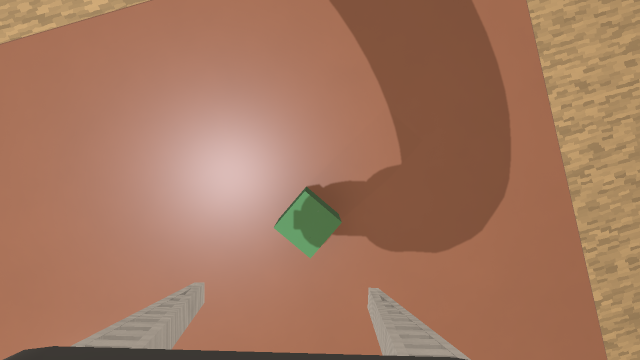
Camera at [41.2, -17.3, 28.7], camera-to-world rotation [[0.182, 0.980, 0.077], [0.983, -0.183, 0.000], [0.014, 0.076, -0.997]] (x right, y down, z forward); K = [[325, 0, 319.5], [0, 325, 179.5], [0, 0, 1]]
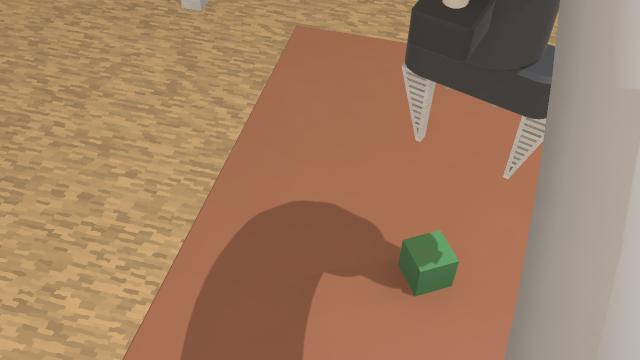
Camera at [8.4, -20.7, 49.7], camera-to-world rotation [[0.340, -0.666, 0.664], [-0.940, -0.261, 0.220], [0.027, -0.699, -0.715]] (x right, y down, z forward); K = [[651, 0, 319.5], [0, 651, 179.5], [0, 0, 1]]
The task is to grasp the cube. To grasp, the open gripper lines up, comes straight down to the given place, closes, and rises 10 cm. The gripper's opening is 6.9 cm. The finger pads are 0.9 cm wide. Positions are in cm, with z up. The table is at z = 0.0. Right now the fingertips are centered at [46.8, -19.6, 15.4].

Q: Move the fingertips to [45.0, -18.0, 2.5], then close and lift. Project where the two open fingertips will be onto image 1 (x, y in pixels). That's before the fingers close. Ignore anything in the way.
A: [273, 201] and [358, 204]

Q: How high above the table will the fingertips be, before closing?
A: 2.5 cm

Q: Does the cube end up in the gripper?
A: No.

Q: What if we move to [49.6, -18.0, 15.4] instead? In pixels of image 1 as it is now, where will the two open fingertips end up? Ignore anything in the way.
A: [253, 348] and [414, 353]

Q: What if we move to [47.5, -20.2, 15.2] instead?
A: [194, 310] and [354, 315]

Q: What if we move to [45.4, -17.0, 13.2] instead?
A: [266, 236] and [408, 241]

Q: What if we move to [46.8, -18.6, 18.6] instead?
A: [200, 330] and [413, 336]
